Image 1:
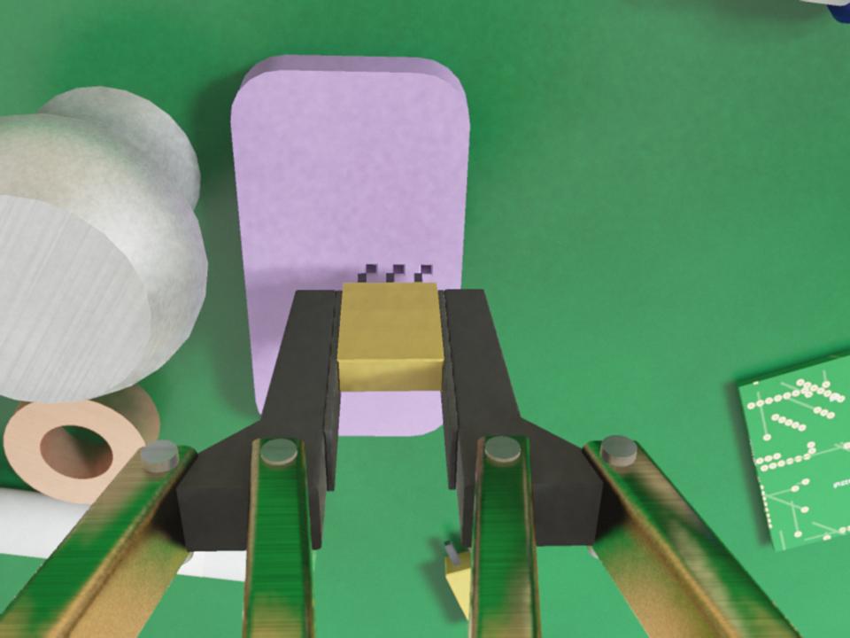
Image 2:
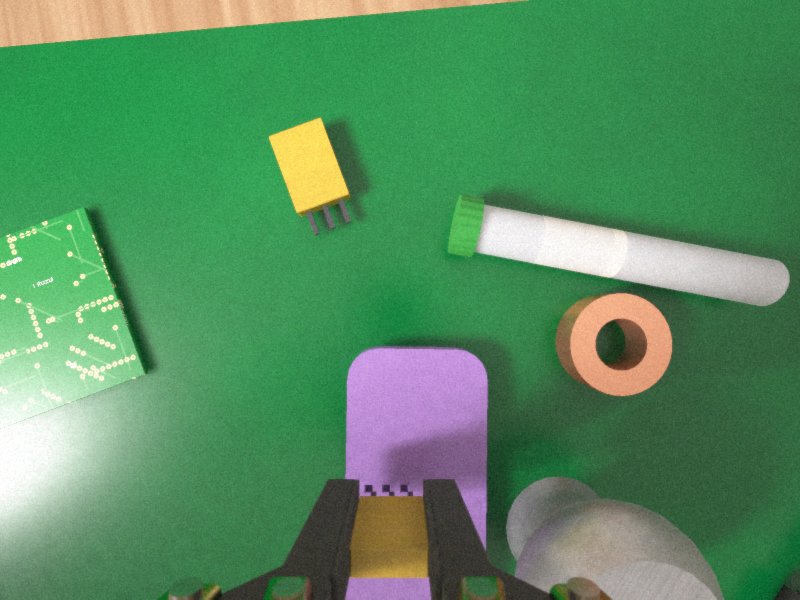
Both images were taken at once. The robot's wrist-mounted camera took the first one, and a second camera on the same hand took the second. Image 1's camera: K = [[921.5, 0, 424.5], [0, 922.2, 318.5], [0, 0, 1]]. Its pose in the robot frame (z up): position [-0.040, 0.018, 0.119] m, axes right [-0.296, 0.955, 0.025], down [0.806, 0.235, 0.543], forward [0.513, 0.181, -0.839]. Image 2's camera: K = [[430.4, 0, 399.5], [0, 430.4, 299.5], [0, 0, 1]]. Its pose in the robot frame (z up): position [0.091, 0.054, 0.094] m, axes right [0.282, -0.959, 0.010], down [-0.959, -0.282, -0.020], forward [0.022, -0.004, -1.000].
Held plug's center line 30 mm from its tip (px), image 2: (389, 559)
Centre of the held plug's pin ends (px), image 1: (390, 276)
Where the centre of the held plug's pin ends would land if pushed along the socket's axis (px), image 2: (392, 489)
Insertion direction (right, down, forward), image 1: [-0.03, -0.54, 0.84]
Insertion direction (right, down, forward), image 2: [-0.01, 0.02, 1.00]
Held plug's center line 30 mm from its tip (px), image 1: (390, 371)
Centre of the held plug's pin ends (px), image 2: (391, 494)
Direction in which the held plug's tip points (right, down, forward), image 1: [-0.04, -0.53, 0.85]
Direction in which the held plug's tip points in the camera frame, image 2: [0.00, 0.00, 1.00]
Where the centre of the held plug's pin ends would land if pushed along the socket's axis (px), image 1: (390, 268)
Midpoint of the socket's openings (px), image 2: (386, 488)
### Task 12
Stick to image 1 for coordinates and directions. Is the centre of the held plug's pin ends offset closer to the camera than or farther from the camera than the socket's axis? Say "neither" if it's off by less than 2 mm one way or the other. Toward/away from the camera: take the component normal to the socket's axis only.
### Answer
neither
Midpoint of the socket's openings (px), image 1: (398, 270)
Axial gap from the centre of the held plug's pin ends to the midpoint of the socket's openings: 3.0 mm
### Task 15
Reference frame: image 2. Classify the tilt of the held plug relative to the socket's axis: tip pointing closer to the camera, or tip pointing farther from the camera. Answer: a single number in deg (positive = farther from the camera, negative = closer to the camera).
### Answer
-1.1
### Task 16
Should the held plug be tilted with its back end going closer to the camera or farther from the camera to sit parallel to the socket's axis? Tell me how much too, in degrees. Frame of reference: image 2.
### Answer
Closer, 1.1°
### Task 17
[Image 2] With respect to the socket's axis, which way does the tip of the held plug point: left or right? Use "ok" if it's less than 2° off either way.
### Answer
ok
